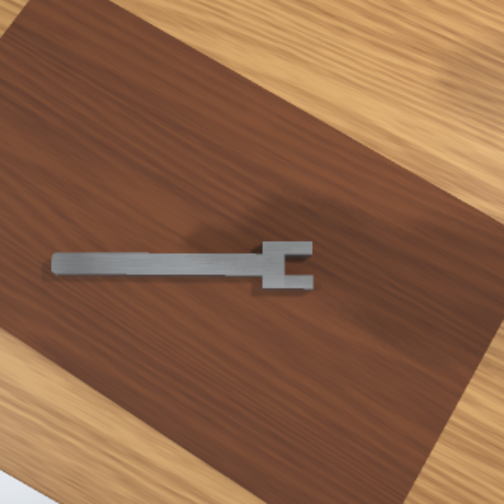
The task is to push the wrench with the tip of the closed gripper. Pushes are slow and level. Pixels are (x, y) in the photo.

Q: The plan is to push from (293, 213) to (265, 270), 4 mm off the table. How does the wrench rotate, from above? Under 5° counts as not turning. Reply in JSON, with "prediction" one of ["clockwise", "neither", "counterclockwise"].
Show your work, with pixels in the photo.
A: In the photo, it goes mostly down.
The center of mass is at (194, 265).
The push's line passes right of the center of mass.
Pushing down, right of the center of mass, turns it clockwise.
Answer: {"prediction": "clockwise"}
